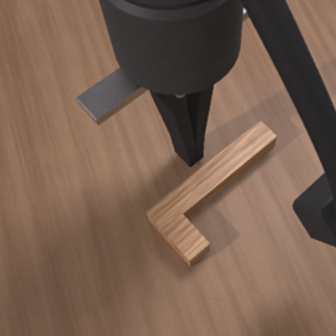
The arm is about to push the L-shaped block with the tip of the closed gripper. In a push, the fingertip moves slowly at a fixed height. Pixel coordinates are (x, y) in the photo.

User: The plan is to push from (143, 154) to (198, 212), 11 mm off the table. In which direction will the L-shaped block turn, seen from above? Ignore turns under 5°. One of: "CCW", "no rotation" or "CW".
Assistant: CCW
